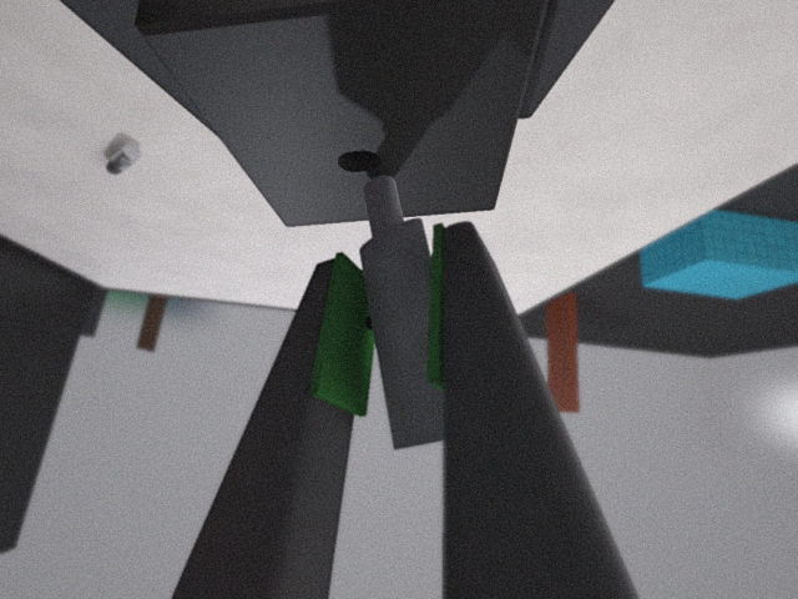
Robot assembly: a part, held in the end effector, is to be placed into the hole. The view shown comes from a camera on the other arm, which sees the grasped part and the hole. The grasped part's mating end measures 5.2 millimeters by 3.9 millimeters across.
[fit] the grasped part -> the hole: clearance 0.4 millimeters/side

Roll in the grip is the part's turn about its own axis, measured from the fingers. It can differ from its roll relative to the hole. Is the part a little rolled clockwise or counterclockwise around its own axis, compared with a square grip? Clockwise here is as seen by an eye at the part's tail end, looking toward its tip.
counterclockwise

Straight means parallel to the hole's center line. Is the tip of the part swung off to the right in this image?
No.

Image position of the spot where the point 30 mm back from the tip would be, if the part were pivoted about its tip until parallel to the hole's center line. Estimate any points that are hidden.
[385, 392]

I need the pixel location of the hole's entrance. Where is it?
[359, 161]

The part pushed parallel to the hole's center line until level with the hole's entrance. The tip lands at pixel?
[378, 178]

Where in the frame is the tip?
[378, 185]

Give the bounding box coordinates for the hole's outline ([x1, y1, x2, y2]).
[337, 150, 380, 172]

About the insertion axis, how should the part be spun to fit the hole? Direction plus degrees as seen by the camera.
CW 33°

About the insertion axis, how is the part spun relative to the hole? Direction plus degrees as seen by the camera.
CCW 33°

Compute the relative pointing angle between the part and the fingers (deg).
18°

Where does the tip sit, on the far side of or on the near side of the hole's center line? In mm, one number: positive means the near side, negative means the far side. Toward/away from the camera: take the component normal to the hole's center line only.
-4.0

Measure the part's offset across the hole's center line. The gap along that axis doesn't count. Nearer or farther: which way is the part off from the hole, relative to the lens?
Farther

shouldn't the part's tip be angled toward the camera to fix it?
yes

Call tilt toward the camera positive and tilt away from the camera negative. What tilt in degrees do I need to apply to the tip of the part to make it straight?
+2°

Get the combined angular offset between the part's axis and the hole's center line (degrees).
8°
